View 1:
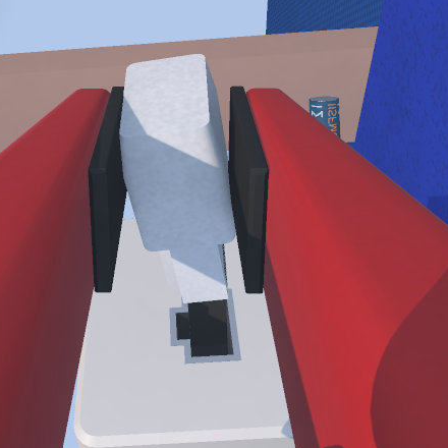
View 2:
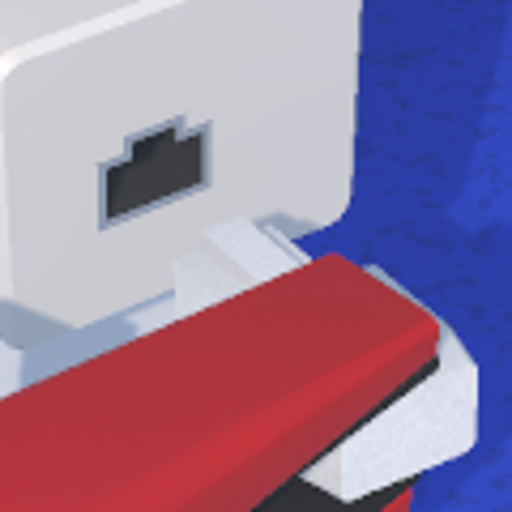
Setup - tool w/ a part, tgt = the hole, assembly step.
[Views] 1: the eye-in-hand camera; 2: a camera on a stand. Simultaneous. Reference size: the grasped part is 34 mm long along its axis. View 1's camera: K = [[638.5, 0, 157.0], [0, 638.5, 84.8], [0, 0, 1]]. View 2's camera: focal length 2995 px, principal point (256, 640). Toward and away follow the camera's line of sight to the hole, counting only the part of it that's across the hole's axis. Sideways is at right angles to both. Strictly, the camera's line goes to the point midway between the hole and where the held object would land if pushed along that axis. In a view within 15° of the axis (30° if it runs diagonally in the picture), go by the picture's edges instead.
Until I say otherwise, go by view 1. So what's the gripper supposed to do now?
Tilt the part's back end 6 degrees right, pivoting on its tip. Roll it 2 degrees counterclockwise, as seen from its back end. Shift the part 2 mm farther from the camera. Then guide it straight in.
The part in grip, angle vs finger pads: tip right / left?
right
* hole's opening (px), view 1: (209, 324)
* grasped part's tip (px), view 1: (204, 270)
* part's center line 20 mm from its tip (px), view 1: (183, 174)
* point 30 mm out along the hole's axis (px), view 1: (203, 195)
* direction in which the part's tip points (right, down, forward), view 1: [0.19, 0.81, 0.55]
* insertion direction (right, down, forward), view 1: [0.08, 0.83, 0.56]
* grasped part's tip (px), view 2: (221, 267)
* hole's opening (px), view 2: (154, 176)
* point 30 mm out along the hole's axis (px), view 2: (311, 337)
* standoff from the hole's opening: 17 mm
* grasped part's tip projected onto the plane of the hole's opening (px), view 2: (136, 180)
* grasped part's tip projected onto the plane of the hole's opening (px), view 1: (208, 335)
